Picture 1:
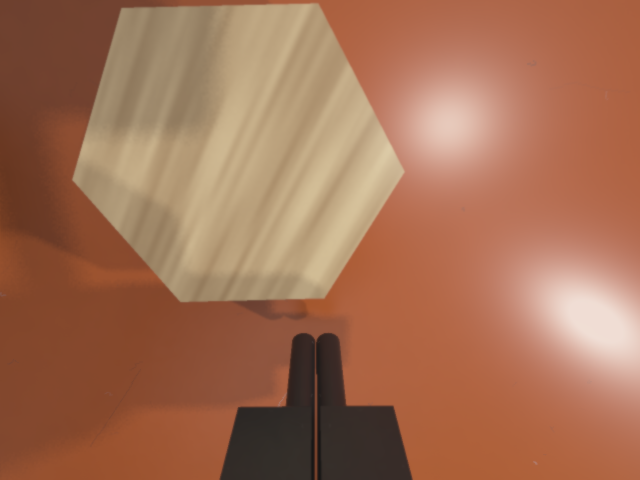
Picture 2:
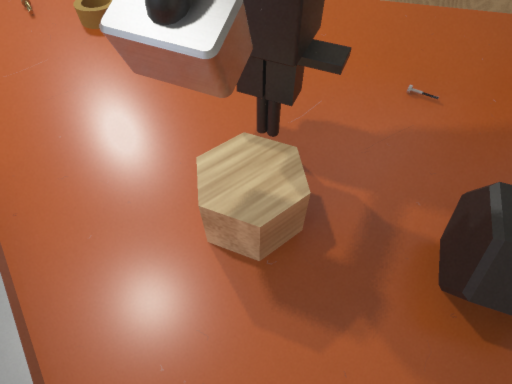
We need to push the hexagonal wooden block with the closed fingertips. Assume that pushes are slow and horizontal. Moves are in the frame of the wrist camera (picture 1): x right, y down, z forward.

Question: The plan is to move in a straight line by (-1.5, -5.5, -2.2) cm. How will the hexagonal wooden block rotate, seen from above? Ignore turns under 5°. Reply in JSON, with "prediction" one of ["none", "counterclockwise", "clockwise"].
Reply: {"prediction": "none"}
